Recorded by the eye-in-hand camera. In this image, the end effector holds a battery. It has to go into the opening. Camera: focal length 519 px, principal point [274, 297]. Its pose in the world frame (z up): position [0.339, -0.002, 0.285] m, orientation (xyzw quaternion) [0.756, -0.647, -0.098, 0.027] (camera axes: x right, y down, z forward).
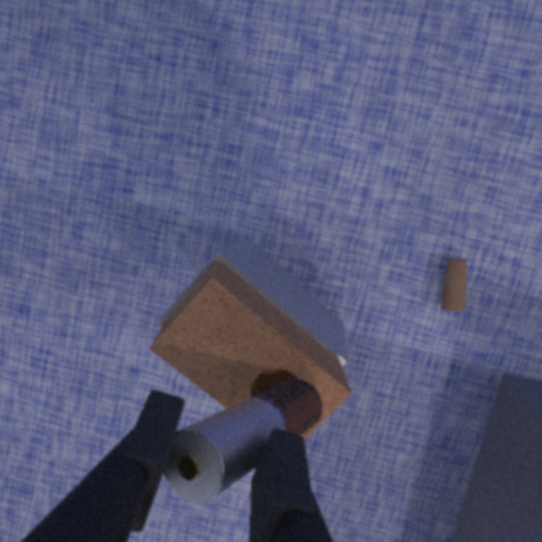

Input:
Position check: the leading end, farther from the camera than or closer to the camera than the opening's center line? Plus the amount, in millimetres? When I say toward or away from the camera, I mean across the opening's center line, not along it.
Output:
2.2 mm farther
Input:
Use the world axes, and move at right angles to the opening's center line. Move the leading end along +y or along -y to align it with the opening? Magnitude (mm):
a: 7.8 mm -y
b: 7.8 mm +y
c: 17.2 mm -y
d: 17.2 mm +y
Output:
b
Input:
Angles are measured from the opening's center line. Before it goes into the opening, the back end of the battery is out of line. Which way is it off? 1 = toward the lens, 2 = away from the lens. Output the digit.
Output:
1
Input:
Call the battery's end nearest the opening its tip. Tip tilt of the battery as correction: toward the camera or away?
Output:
As correction, the tip should be tilted 16.5° toward the camera.
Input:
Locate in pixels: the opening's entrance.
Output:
[276, 393]
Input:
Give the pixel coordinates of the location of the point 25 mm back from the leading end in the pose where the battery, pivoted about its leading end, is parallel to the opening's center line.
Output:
[304, 443]
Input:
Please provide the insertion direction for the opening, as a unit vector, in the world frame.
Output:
[0.10, 0.15, -0.98]
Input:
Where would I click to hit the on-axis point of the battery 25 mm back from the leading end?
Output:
[266, 422]
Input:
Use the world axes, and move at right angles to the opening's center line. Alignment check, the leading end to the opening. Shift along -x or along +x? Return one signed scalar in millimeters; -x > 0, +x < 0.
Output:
-0.3
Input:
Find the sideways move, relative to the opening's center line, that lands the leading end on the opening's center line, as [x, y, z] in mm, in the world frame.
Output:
[0.3, 7.8, 1.2]
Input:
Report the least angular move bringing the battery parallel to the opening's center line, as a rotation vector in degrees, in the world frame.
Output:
[29, -9, 2]
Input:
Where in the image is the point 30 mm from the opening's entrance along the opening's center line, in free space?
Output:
[279, 438]
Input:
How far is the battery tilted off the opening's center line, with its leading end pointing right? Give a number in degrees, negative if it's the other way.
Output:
26.2
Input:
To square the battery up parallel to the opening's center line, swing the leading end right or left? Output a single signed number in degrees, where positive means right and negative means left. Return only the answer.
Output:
-26.2
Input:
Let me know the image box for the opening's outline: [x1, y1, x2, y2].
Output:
[250, 369, 302, 416]
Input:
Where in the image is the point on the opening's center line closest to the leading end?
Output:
[277, 400]
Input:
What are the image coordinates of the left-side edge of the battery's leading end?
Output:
[275, 404]
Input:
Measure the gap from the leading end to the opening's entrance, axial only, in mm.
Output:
5.6
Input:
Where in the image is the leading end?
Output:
[298, 404]
